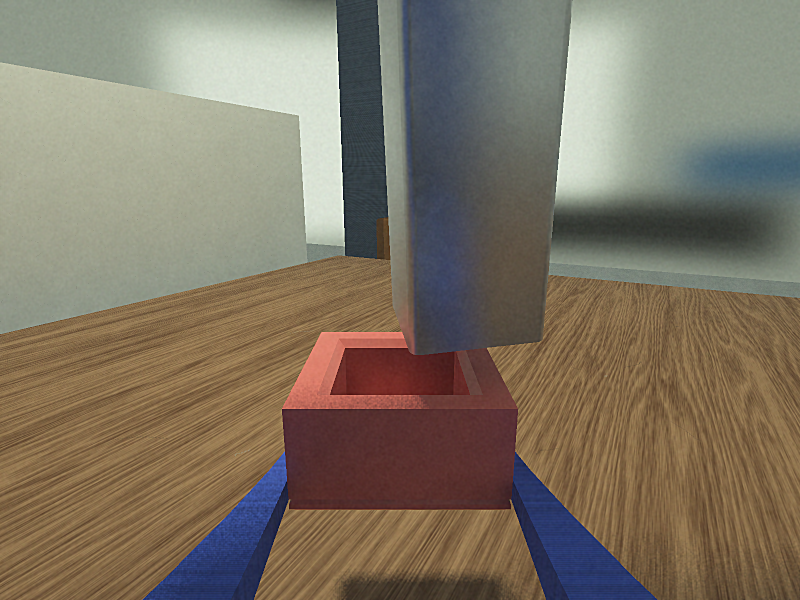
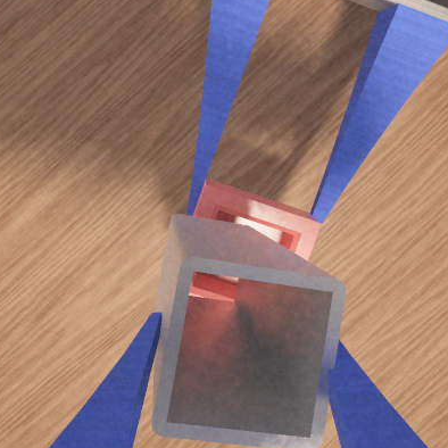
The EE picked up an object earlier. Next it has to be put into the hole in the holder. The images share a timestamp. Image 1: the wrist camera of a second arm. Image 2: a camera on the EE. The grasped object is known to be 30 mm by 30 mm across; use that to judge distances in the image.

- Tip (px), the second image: (205, 261)
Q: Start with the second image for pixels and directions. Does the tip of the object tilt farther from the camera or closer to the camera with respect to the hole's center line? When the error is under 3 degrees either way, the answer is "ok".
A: Farther
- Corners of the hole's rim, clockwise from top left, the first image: (344, 341), (455, 341), (472, 390), (327, 390)
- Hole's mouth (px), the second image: (243, 262)
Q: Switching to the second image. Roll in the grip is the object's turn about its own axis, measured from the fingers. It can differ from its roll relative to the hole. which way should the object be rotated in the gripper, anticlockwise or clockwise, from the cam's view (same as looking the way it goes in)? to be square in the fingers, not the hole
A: anticlockwise
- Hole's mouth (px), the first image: (400, 362)
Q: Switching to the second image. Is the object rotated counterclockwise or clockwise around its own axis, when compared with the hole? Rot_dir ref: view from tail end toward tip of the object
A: Counterclockwise
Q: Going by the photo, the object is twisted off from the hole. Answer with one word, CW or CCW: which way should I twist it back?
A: CW
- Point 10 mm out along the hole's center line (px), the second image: (246, 269)
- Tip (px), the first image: (460, 320)
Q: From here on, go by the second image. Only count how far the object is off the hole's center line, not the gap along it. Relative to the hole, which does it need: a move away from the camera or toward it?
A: away
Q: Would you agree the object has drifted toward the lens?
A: Yes
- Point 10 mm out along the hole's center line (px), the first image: (400, 324)
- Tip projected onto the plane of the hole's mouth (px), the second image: (205, 253)
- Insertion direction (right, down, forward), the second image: [-0.07, -0.05, 1.00]
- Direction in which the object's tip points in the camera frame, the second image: [-0.15, 0.06, 0.99]
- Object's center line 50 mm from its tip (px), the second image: (222, 294)
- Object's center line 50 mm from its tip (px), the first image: (463, 95)
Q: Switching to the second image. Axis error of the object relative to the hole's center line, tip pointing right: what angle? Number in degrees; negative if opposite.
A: -5
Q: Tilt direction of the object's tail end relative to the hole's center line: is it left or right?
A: Right
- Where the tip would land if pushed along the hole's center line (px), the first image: (459, 360)
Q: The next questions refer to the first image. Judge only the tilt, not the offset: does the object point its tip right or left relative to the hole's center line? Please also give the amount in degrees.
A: Right, 2 degrees
